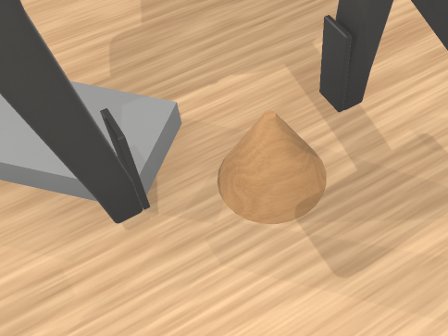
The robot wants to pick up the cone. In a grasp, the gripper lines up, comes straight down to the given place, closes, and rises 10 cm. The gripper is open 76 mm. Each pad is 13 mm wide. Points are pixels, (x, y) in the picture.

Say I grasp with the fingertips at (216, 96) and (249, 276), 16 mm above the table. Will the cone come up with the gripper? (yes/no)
no
